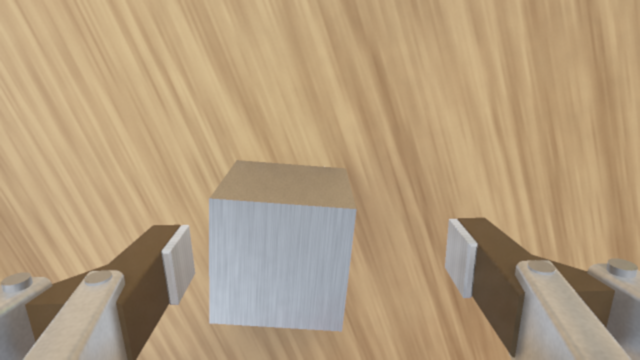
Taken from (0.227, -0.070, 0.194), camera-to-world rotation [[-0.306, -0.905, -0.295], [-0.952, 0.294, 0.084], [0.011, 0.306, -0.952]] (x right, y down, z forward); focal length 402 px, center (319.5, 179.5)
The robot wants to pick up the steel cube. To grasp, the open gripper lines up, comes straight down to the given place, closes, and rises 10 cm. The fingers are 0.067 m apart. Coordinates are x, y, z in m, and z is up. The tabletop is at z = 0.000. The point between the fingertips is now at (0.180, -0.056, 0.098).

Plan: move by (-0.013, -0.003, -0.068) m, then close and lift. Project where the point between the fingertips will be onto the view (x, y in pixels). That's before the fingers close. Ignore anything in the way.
(334, 197)

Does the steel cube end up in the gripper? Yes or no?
No
